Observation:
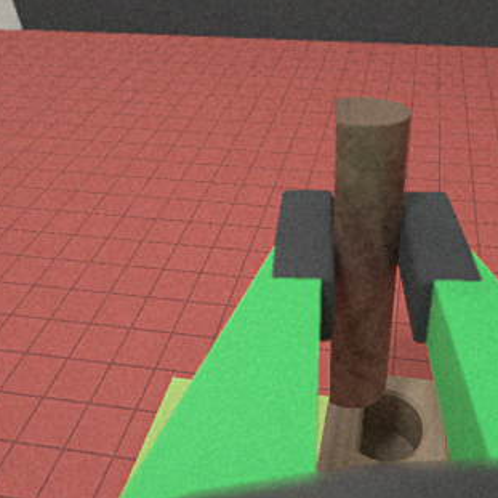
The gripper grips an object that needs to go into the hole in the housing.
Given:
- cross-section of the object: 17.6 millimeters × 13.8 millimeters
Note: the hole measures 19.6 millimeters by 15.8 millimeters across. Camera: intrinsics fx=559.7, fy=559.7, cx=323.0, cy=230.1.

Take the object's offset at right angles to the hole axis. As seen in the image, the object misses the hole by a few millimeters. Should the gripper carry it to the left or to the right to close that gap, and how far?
To the right, 9 mm
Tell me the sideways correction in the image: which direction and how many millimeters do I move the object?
Right, 9 mm
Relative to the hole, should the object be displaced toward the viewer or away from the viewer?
Toward the viewer
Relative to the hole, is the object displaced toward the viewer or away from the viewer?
Away from the viewer
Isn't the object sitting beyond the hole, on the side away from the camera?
Yes
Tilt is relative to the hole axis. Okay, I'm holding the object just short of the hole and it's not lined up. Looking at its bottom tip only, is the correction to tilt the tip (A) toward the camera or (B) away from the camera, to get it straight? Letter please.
B
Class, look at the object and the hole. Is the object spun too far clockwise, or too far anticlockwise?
anticlockwise
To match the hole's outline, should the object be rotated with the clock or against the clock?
with
